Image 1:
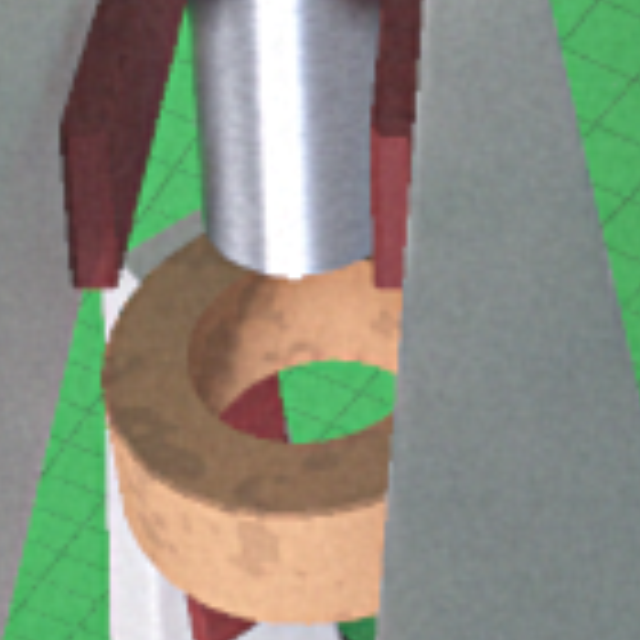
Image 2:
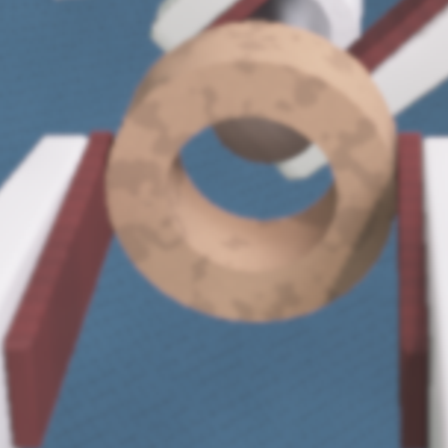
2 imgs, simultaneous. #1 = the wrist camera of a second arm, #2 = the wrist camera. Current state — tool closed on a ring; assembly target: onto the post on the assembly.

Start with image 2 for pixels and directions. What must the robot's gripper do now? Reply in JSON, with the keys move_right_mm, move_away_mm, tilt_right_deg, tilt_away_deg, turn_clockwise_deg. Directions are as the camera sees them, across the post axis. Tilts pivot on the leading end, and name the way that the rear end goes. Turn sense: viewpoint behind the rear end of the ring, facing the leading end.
{"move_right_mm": -0.1, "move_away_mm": -0.1, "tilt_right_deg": 0, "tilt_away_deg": -4, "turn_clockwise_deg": 0}
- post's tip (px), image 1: (302,207)
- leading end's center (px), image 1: (310,344)
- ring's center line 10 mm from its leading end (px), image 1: (323,451)
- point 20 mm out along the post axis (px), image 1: (313,443)
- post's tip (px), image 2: (267,109)
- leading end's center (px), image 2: (260,148)
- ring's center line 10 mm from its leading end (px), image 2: (251,195)
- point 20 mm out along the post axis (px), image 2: (253,181)
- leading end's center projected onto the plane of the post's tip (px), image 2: (267,109)
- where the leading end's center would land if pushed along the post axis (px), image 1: (304,207)
